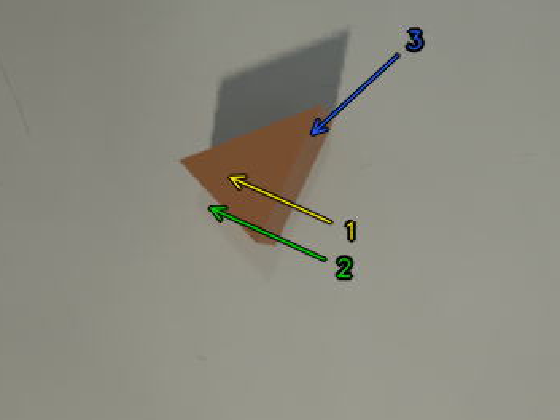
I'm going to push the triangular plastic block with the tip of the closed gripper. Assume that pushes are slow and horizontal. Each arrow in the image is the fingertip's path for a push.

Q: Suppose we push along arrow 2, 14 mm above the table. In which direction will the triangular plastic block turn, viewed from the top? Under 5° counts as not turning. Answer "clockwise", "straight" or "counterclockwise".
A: clockwise
